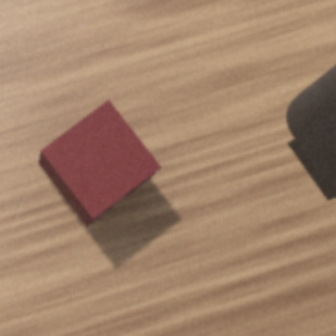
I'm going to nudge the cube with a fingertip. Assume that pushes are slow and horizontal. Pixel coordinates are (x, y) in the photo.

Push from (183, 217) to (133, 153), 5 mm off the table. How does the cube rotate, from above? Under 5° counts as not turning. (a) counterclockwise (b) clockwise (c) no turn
a
